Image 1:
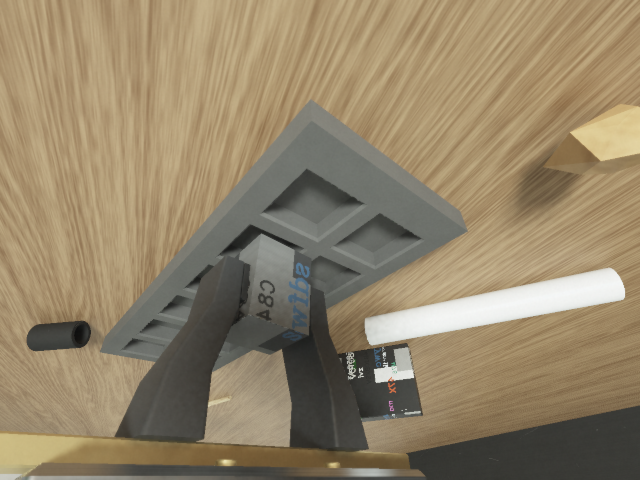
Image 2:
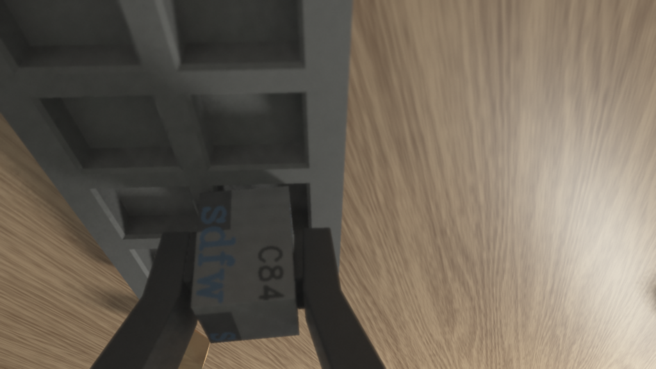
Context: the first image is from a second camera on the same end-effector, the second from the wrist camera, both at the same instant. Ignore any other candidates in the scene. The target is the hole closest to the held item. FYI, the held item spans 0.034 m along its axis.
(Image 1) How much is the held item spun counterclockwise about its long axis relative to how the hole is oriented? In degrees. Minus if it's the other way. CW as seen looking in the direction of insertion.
0

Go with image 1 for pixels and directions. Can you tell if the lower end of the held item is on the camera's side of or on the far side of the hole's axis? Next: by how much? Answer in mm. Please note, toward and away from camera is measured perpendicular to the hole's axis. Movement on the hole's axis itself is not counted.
2.9 mm to the far side

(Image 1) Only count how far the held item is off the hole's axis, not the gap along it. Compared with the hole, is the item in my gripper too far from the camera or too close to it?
It's too far from the camera.
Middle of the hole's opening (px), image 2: (265, 211)
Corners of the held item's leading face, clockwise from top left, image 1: (229, 261), (261, 233), (311, 258), (277, 282)
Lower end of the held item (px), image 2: (249, 213)
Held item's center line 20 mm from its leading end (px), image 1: (264, 301)

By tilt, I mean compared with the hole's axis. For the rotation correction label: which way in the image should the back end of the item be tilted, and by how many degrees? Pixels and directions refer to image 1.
Right, 3°
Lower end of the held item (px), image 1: (270, 259)
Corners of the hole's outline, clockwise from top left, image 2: (216, 187), (306, 185), (308, 232), (230, 234)
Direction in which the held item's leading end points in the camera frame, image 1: [0.01, -0.78, 0.63]
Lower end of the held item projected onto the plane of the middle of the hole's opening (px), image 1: (270, 258)

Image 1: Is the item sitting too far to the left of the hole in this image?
No
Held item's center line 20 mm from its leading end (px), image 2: (249, 273)
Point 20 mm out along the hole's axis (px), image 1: (258, 296)
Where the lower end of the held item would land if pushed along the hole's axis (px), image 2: (250, 211)

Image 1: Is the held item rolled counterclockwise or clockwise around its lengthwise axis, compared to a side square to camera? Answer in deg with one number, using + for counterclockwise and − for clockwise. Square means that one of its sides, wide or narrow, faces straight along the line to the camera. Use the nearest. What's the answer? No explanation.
-30
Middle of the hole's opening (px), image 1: (261, 253)
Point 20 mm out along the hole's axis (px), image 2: (263, 270)
